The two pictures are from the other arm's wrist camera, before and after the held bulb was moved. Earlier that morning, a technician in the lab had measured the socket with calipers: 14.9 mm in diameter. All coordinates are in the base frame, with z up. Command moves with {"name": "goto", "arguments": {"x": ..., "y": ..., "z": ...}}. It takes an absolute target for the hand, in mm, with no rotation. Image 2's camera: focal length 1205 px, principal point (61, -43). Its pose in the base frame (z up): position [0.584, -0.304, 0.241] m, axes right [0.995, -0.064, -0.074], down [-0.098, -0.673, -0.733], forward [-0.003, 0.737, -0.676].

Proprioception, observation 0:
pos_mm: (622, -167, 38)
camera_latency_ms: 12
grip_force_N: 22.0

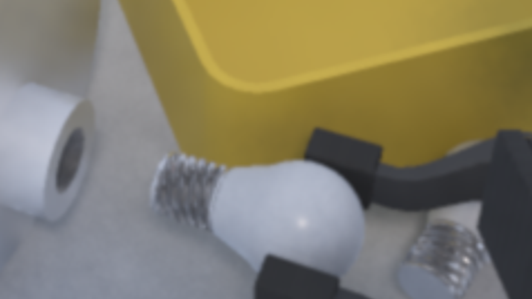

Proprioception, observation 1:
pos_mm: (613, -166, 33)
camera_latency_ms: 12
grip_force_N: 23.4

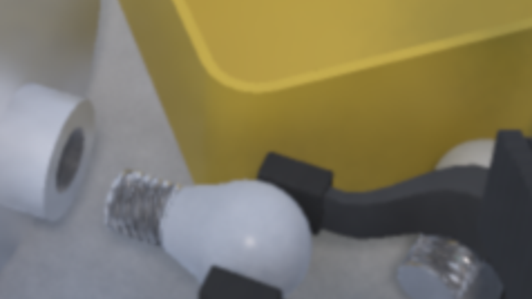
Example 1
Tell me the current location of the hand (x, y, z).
(613, -166, 33)
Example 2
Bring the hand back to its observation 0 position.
{"name": "goto", "arguments": {"x": 622, "y": -167, "z": 38}}
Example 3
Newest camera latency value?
12 ms
